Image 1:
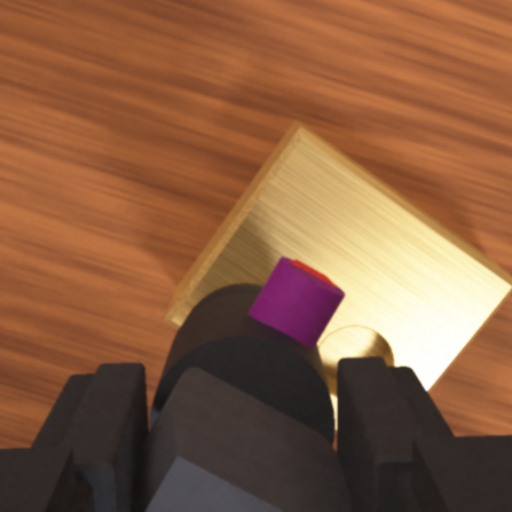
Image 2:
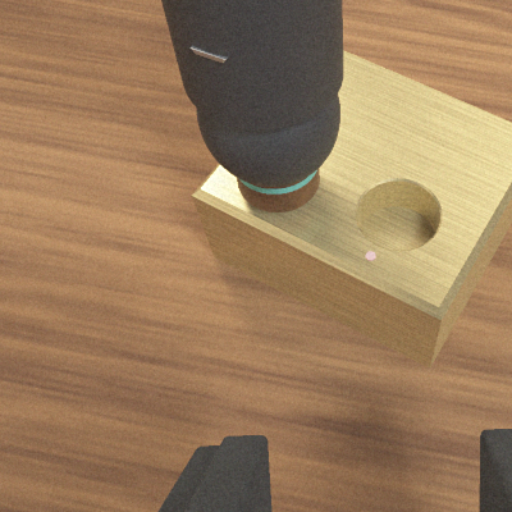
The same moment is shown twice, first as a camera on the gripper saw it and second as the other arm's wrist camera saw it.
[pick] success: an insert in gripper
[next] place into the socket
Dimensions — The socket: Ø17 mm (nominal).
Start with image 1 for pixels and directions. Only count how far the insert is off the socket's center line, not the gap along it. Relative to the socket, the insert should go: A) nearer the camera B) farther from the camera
B

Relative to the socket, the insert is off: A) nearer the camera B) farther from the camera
A

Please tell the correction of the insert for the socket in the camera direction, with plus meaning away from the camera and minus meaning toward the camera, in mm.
+12 mm

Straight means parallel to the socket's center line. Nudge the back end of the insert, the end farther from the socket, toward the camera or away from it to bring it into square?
Away from it

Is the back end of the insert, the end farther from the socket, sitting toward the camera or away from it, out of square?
Toward the camera

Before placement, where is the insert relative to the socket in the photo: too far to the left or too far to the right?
It's too far to the left.

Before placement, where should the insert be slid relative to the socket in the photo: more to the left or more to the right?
It should be slid more to the right.
